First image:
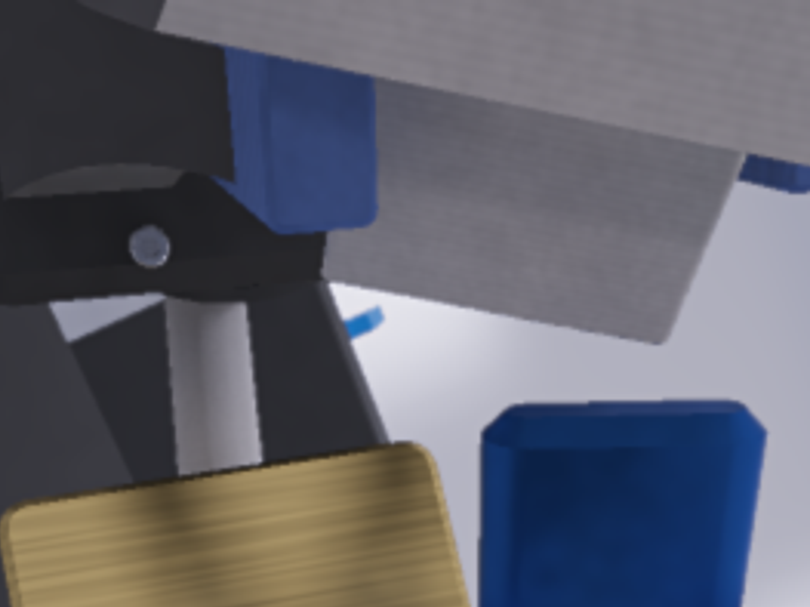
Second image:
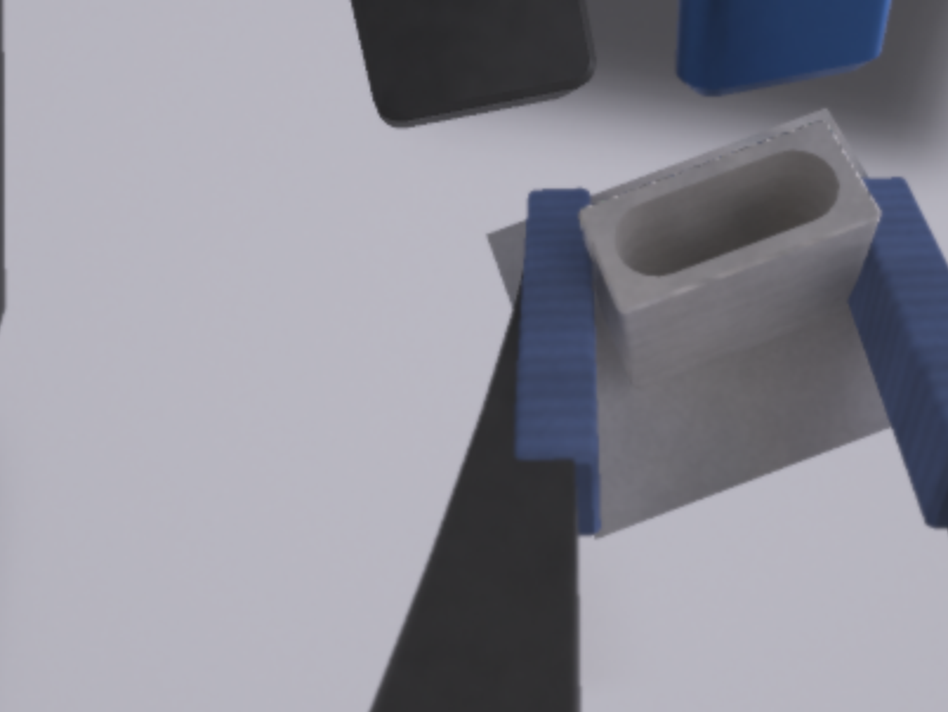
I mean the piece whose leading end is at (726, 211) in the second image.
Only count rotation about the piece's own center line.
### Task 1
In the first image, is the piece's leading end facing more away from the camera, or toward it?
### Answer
away

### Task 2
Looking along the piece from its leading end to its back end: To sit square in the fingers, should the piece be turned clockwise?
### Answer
yes

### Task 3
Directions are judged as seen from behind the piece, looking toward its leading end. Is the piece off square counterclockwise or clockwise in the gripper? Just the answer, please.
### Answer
clockwise

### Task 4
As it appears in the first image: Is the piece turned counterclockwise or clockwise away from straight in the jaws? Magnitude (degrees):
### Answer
18° clockwise
